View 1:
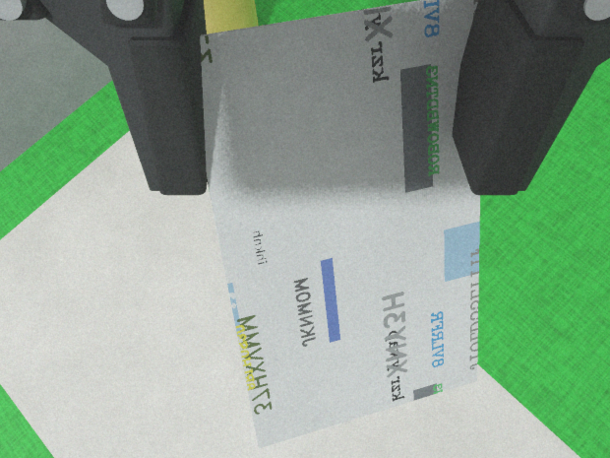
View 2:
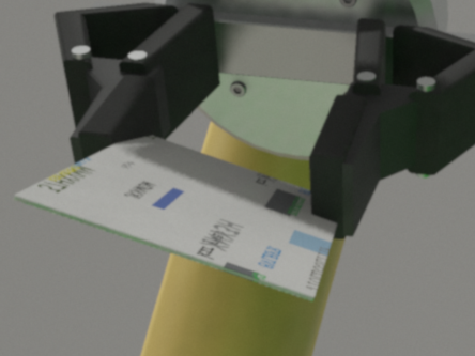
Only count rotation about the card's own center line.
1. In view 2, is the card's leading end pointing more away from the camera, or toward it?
toward

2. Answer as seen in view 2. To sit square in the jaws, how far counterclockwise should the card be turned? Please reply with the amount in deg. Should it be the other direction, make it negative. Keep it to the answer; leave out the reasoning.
+15
